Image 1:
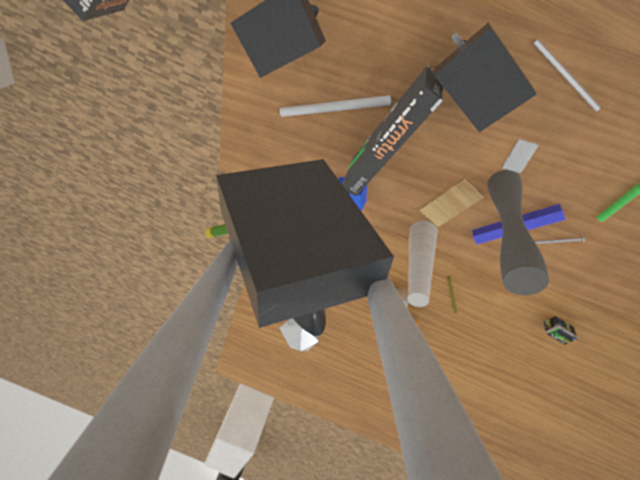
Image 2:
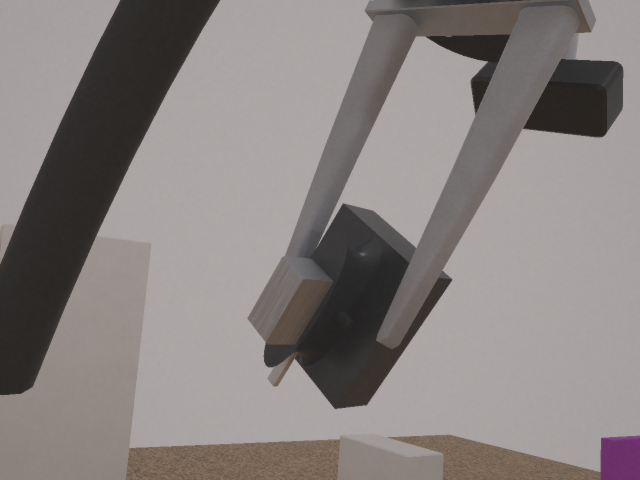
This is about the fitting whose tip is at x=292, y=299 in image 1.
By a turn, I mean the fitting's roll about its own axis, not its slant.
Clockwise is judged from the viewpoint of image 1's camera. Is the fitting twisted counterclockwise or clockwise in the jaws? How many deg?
counterclockwise, 23 degrees

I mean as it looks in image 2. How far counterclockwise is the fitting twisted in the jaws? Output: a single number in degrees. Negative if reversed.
-23
